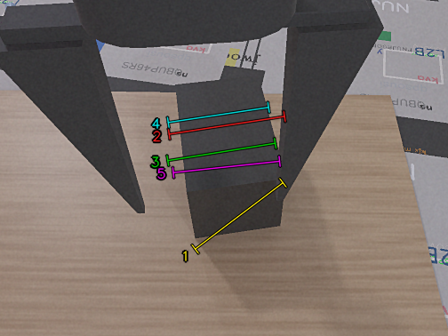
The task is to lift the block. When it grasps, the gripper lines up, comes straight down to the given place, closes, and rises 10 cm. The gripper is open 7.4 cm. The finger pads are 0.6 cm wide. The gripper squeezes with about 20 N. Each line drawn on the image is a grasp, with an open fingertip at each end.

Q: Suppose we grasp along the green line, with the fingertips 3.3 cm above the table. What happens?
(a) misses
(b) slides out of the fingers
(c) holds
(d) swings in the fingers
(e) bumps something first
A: c
